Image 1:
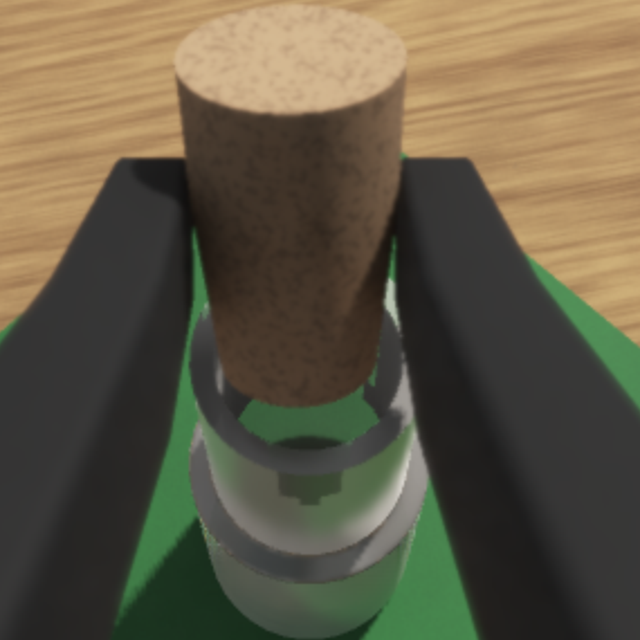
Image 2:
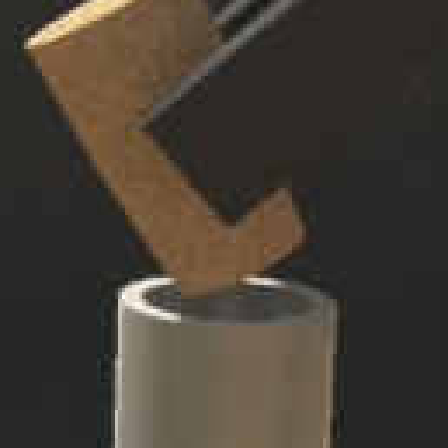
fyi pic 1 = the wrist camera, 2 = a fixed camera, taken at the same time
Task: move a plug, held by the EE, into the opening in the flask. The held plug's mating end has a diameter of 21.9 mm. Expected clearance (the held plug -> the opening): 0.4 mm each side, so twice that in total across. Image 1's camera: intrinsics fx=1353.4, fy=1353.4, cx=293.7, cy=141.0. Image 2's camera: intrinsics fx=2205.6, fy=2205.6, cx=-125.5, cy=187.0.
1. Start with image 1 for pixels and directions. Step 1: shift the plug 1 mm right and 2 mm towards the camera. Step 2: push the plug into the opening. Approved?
Not yet. That move goes the wrong way. Tilt the plug's back end 29° towards the camera, pivoting on its tip. Move the plug 1 mm right and 2 mm away from the camera. Then slide it straight in.
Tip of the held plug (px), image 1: [298, 353]
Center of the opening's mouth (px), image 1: [308, 356]
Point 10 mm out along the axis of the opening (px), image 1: [308, 325]
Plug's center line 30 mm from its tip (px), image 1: [292, 128]
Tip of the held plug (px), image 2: [242, 262]
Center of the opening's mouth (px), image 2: [227, 299]
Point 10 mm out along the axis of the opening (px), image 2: [230, 225]
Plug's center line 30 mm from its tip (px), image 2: [136, 61]
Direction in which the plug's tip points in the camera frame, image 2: [0.48, 0.87, 0.13]
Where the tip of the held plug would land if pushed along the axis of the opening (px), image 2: [240, 302]
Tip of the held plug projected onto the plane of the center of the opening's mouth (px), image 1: [298, 370]
